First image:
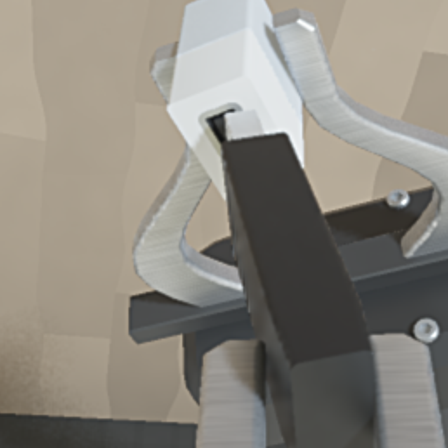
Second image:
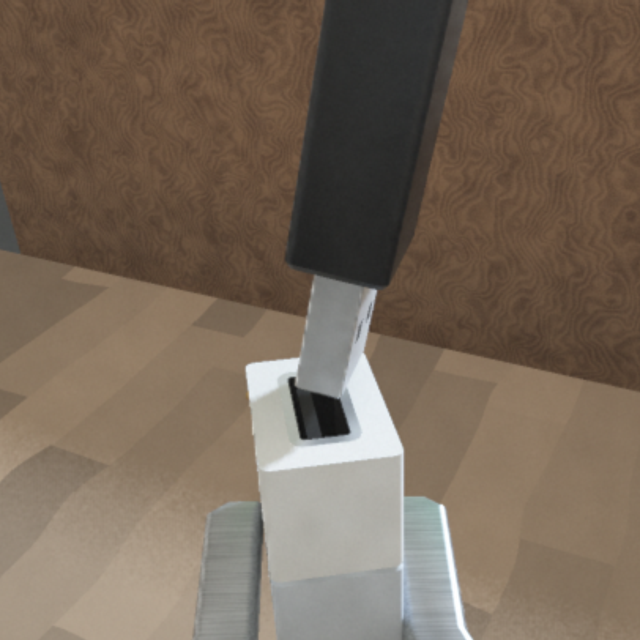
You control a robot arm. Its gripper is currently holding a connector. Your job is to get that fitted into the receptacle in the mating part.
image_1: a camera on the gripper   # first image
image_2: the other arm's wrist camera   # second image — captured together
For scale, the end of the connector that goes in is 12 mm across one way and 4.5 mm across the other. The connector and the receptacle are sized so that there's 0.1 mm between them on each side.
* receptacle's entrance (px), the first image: [237, 144]
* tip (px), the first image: [243, 147]
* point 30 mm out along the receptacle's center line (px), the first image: [229, 291]
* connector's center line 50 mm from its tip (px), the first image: [329, 402]
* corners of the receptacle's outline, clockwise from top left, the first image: [204, 118], [233, 107], [269, 169], [241, 179]
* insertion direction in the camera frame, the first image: [-0.01, -0.64, 0.77]
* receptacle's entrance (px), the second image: [317, 404]
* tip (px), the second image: [330, 368]
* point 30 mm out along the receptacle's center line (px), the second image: [297, 83]
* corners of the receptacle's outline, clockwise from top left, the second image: [286, 377], [331, 372], [351, 435], [300, 441]
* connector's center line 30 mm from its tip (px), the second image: [395, 41]
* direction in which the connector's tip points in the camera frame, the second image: [-0.17, 0.87, 0.46]
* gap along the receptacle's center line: 3 mm
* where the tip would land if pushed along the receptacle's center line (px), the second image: [332, 396]
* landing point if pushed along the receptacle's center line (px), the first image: [244, 134]
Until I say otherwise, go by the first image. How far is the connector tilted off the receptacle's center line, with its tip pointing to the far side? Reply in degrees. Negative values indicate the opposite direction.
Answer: 6.8
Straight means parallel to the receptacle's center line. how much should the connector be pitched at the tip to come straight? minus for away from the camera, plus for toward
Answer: +6.8°
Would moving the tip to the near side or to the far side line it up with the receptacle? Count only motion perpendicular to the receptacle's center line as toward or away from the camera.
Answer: far side
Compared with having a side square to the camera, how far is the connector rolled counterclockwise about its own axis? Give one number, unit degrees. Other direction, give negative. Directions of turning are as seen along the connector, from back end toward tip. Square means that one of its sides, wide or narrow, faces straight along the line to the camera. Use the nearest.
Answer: -11.1
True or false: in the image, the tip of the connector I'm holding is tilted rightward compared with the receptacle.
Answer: False
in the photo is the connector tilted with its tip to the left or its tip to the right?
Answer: left
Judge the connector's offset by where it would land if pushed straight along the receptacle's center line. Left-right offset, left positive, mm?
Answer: -1 mm
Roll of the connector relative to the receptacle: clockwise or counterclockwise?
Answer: clockwise
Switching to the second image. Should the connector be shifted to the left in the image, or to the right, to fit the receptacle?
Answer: It should be shifted to the left.
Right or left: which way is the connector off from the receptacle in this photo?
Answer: It's off to the right.
